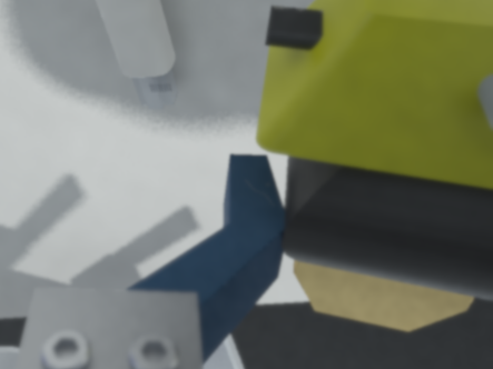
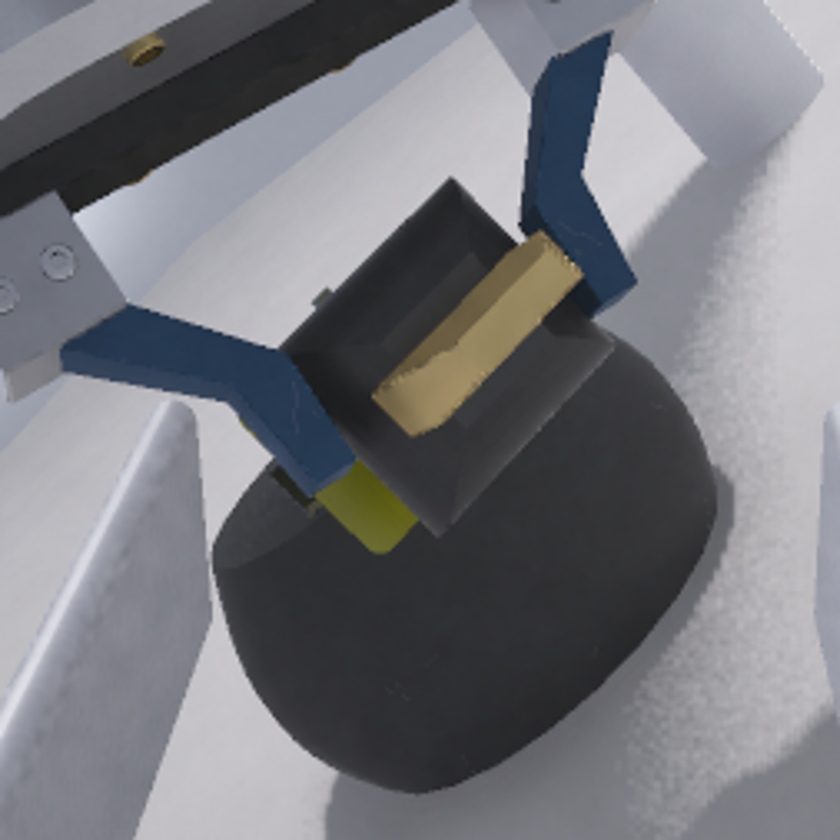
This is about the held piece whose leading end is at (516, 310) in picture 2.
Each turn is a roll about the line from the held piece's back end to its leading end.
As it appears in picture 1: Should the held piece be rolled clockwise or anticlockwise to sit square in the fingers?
Anticlockwise

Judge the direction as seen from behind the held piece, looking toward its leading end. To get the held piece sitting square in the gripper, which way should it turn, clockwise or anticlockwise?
Anticlockwise
